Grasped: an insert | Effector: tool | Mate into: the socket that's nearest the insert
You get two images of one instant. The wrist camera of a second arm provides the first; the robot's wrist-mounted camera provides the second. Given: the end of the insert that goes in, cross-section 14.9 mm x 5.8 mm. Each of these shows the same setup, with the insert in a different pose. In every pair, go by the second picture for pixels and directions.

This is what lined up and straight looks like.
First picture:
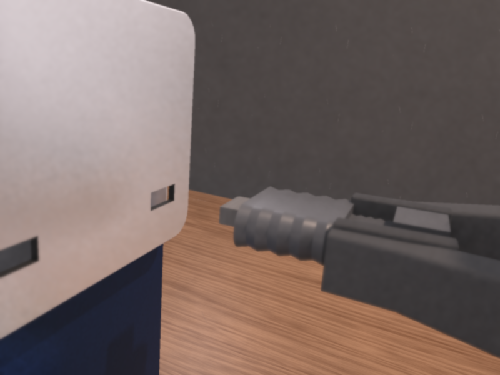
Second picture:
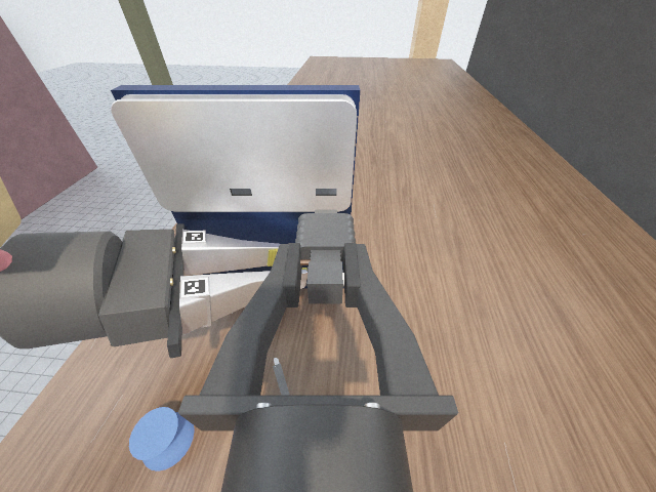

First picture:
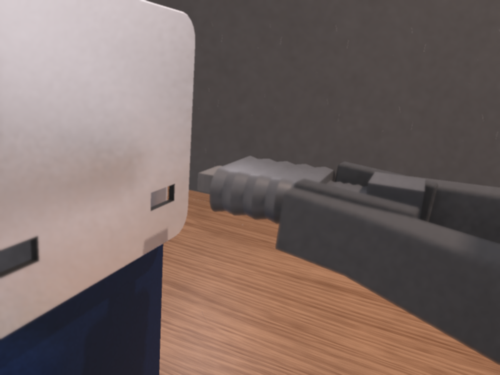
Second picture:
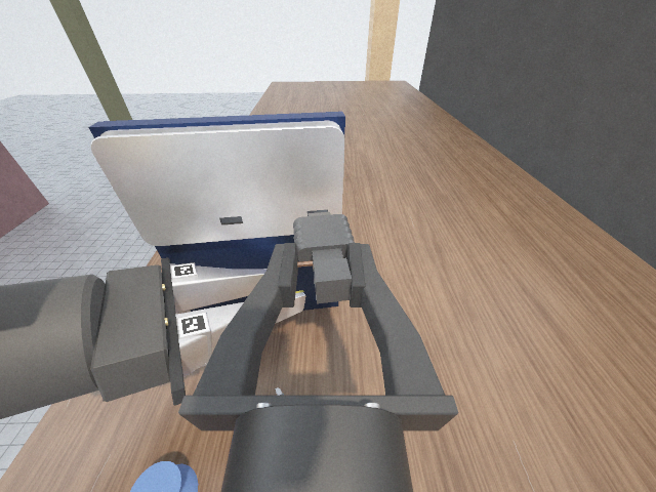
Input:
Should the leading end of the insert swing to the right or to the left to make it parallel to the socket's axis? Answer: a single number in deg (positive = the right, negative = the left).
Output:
0.0
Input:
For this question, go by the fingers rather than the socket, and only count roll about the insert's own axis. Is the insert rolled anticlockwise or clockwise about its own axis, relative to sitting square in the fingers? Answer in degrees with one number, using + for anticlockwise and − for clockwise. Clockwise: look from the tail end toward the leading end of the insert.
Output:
+0.2
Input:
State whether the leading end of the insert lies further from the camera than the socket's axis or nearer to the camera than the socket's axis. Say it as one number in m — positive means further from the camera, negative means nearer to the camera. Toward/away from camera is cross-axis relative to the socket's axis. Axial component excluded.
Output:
-0.0099
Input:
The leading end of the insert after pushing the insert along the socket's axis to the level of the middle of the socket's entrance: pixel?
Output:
[316, 202]
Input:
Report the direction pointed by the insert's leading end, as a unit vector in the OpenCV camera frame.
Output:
[-0.13, -0.65, 0.75]

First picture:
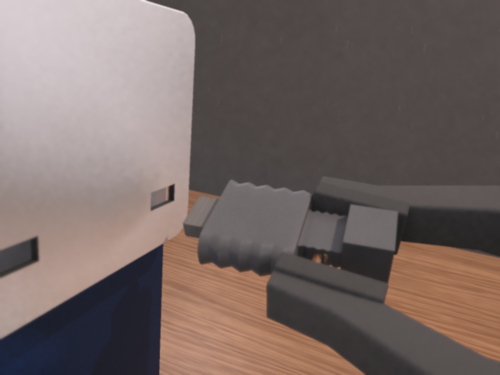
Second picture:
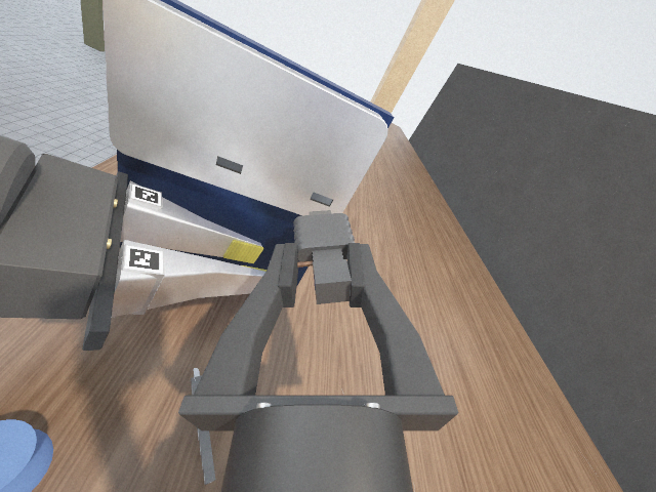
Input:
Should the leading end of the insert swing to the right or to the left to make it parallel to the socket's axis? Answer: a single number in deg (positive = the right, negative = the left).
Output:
+3.9
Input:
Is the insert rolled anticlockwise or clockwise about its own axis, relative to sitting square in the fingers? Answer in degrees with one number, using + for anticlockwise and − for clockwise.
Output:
-0.1
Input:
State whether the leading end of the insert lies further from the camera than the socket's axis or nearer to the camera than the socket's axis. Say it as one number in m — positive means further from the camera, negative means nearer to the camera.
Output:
+0.0044
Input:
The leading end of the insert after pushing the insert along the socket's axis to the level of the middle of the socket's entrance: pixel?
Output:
[319, 205]
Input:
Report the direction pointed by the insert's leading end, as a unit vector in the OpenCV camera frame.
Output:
[-0.12, -0.67, 0.73]

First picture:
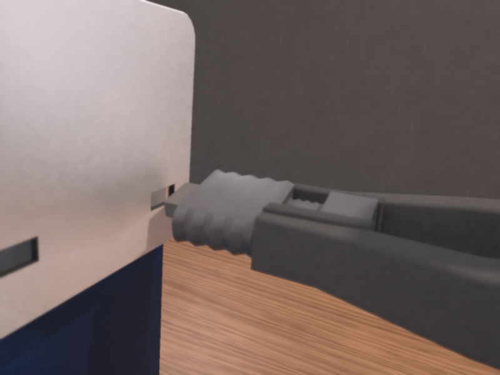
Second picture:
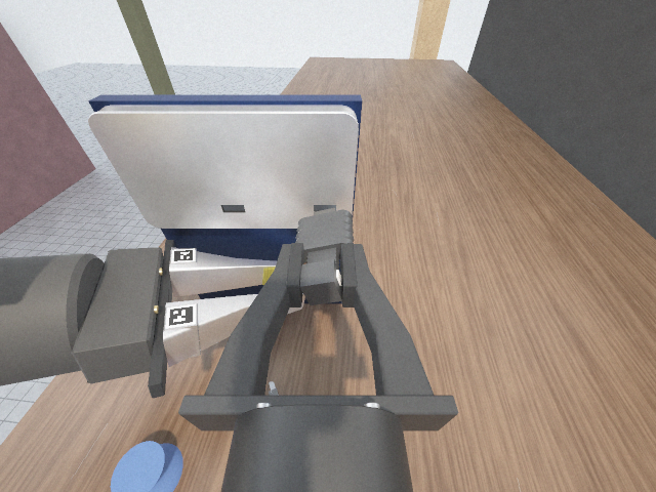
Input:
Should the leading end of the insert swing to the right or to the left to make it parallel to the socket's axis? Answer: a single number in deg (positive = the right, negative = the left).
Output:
-1.3
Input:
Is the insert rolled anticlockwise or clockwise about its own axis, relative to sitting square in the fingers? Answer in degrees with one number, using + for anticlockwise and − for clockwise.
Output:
+15.6
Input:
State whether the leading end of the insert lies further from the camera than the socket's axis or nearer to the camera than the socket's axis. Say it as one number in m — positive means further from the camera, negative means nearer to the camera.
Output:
-0.0001
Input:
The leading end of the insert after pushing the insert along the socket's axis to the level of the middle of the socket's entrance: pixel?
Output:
[325, 208]
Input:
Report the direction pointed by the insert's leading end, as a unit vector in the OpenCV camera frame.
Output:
[0.02, -0.69, 0.72]

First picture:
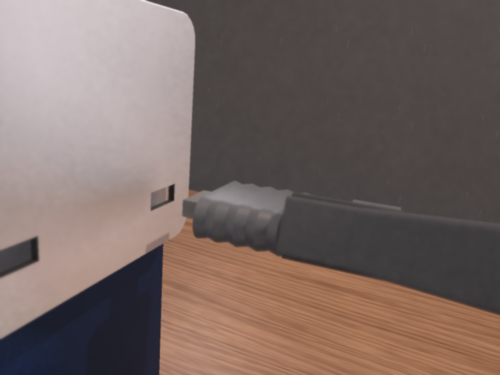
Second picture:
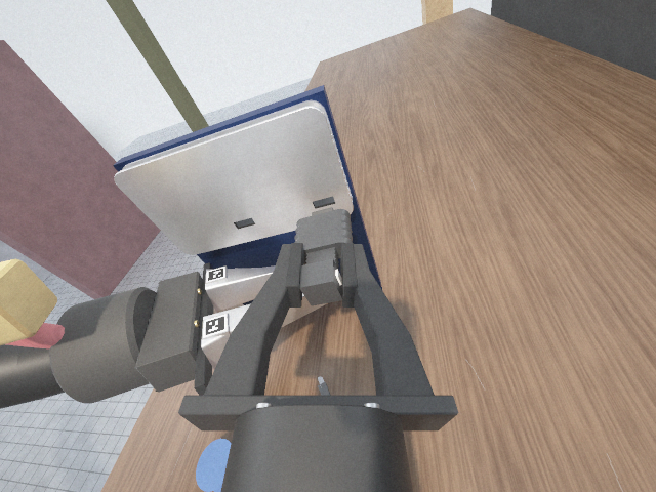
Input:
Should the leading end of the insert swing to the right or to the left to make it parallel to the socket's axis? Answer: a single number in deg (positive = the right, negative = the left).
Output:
+0.1
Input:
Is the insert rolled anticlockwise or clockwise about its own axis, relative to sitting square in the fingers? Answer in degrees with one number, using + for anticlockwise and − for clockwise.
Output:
+17.6
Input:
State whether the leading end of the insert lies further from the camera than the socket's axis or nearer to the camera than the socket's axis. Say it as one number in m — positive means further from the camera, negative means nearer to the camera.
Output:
+0.0001
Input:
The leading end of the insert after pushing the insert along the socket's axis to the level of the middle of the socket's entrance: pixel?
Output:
[323, 202]
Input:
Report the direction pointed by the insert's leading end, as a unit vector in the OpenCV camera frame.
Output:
[0.00, -0.70, 0.72]
